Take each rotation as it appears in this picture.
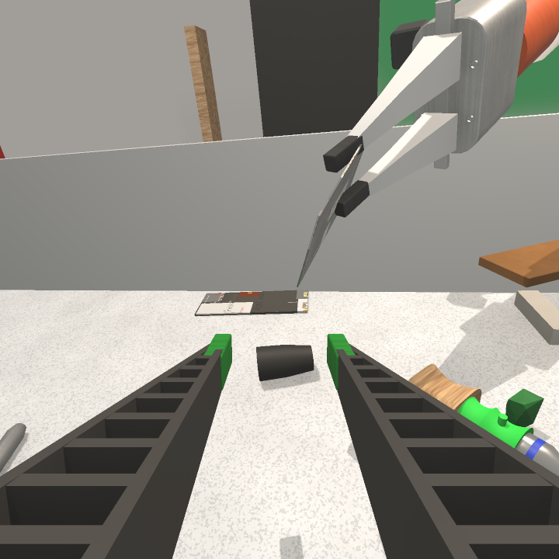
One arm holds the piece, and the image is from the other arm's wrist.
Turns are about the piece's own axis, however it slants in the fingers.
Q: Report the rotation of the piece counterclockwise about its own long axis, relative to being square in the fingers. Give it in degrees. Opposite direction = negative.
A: -26
